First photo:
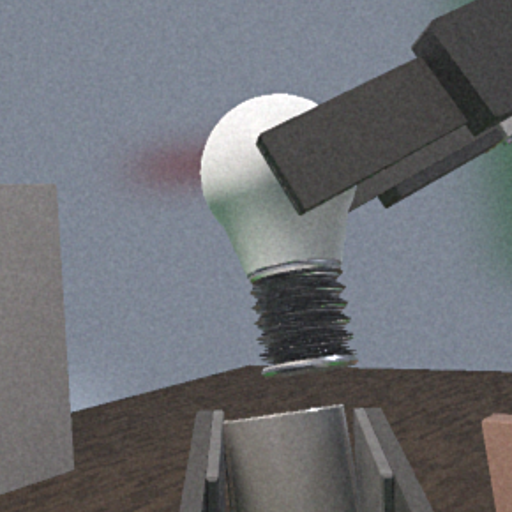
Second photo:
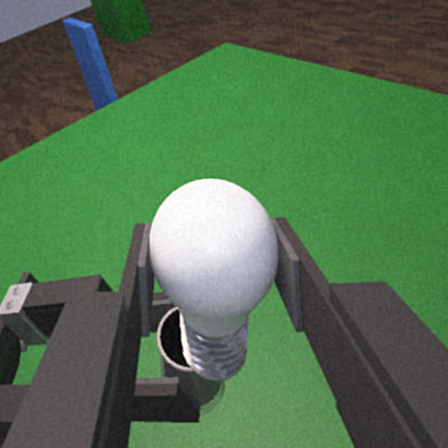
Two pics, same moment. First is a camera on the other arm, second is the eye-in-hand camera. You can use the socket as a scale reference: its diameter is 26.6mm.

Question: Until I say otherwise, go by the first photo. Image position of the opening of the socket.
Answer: [281, 413]
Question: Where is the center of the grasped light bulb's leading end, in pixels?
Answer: [310, 370]
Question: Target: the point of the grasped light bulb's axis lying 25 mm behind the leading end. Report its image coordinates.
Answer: [294, 273]
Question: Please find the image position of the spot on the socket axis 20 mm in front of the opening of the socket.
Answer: [268, 326]
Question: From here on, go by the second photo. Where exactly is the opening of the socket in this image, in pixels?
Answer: [190, 334]
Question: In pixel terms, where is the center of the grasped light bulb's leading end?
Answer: [214, 347]
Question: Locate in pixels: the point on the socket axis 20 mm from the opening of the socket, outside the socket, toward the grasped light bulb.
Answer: [188, 302]
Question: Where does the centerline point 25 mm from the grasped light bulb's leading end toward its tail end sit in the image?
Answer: [213, 304]
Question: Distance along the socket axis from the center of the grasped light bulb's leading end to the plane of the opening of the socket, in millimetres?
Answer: 9 mm
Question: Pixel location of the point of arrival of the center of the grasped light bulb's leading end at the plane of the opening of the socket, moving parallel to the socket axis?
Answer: [215, 362]
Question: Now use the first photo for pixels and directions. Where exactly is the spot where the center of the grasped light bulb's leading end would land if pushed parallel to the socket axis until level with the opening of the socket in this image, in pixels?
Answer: [316, 407]
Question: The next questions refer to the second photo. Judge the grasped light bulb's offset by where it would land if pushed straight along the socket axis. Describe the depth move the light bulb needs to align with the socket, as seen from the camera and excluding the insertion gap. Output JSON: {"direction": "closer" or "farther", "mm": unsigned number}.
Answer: {"direction": "farther", "mm": 11}
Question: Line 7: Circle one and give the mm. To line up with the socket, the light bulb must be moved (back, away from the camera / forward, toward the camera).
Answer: Back, away from the camera, 11 mm
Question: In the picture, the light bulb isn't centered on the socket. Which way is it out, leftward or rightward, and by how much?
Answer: Rightward, 10 mm
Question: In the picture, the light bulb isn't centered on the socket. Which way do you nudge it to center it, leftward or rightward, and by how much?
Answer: Leftward, 10 mm
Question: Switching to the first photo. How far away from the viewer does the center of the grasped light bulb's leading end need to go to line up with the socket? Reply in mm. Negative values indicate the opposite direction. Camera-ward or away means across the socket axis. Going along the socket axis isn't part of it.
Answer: -12
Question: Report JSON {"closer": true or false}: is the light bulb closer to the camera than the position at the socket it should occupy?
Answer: {"closer": false}
